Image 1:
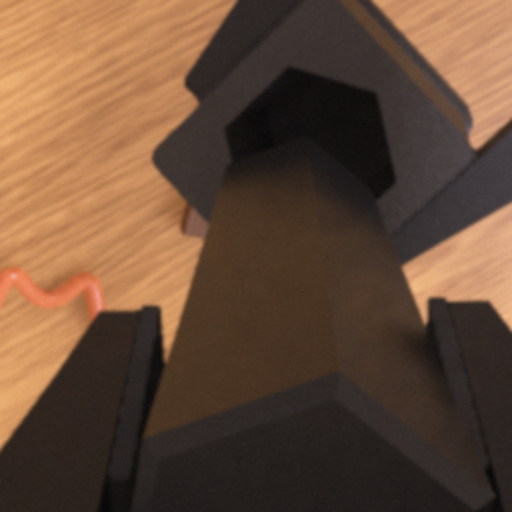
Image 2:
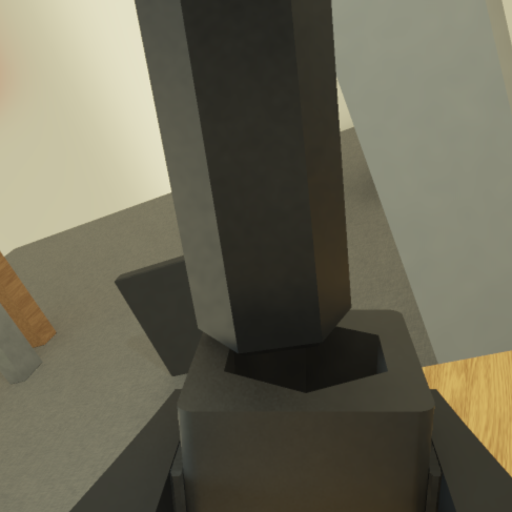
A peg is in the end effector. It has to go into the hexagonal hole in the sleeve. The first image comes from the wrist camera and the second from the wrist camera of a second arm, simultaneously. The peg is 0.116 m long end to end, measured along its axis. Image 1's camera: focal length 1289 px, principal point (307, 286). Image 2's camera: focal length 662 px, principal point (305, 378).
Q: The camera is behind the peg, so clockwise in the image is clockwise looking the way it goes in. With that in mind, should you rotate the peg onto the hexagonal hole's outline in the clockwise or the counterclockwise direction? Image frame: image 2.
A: Rotate it in the counterclockwise direction.
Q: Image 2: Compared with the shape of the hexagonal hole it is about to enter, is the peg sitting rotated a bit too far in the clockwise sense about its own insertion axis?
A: Yes
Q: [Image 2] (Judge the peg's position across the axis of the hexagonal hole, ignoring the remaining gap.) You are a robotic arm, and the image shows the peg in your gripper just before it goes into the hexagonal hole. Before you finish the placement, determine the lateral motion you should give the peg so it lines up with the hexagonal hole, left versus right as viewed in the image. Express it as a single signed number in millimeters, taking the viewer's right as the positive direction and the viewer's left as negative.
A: +5 mm
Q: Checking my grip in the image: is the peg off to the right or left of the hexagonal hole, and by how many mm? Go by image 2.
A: Left, 5 mm
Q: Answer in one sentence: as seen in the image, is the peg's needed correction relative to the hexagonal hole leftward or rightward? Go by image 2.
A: Its needed correction is rightward.
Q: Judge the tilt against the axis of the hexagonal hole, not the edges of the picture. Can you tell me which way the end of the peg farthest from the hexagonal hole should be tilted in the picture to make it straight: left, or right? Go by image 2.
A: Right
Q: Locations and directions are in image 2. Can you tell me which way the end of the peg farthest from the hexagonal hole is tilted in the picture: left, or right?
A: Left
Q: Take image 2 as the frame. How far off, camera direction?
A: 8 mm too far from the camera.
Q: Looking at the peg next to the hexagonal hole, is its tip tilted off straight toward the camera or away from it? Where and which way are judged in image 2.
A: Its tip is tilted off away from the camera.
